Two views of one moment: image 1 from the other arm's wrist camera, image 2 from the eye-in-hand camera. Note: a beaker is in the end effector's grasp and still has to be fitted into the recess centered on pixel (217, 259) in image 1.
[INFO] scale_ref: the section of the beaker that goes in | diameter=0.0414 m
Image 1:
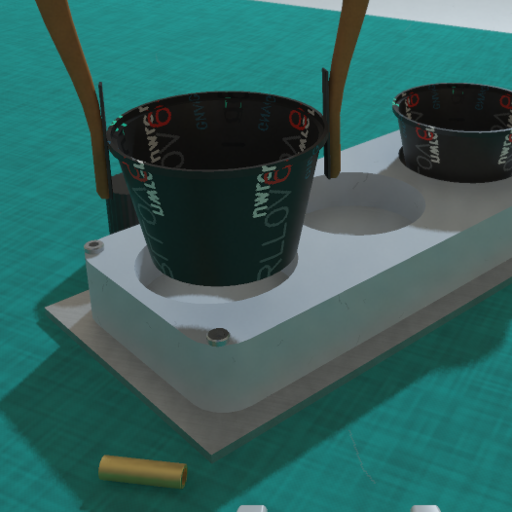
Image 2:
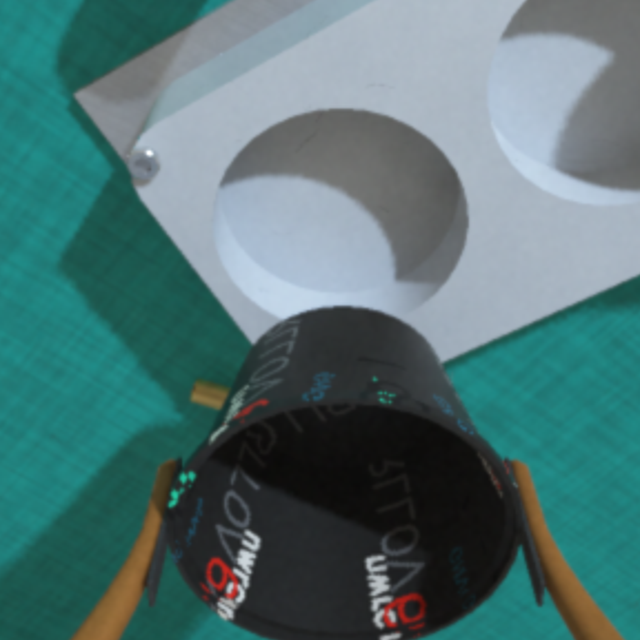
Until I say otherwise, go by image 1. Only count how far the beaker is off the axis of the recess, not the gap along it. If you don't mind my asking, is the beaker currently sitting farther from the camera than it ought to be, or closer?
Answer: closer

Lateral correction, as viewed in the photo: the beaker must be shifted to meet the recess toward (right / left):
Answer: Left

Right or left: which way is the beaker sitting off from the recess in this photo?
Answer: right

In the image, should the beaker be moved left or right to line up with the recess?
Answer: Left
